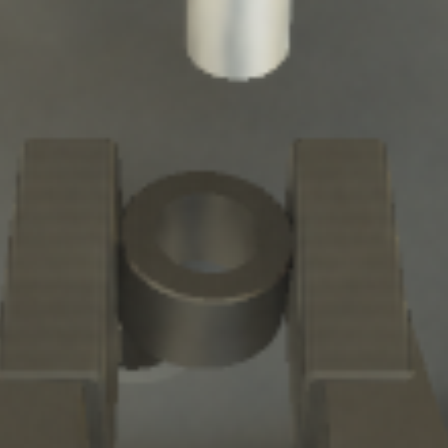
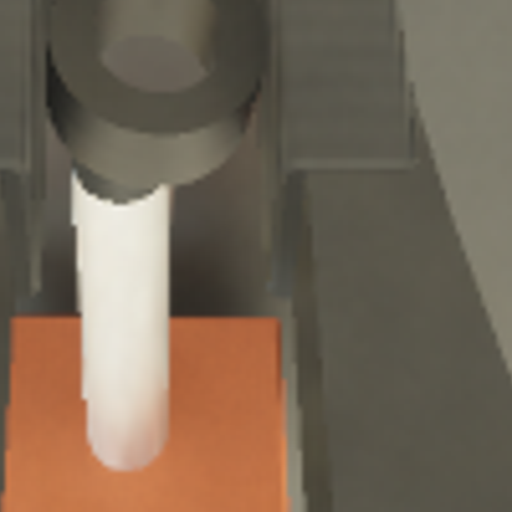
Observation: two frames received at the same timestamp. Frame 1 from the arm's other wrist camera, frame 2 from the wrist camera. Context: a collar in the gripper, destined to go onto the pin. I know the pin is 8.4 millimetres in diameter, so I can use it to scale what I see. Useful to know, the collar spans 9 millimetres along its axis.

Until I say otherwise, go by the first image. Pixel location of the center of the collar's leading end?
(207, 231)
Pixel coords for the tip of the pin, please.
(237, 41)
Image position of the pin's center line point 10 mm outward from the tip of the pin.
(234, 122)
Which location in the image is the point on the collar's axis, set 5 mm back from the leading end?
(203, 270)
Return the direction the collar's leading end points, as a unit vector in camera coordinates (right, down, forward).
[0.08, -0.79, -0.60]
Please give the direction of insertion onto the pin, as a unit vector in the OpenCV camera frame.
[0.00, -0.73, -0.69]
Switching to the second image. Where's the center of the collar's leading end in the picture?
(148, 90)
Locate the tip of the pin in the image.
(121, 159)
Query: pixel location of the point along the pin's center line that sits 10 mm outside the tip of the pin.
(120, 92)
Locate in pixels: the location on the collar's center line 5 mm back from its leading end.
(154, 58)
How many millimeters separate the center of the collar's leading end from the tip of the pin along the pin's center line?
18.4 mm
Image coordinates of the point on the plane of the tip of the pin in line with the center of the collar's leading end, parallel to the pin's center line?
(149, 216)
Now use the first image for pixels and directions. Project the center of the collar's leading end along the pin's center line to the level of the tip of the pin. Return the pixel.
(208, 89)
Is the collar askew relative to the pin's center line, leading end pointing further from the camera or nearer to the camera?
further
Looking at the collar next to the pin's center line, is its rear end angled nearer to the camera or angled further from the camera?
nearer
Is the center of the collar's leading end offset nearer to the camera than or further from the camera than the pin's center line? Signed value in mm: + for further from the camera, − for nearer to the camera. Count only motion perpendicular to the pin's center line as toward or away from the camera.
-5.4
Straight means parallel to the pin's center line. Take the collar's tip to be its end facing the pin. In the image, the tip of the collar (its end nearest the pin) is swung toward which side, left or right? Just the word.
right
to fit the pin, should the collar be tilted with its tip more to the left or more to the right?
left
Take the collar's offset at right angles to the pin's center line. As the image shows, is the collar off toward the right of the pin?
No
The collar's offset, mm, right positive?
-2.2 mm
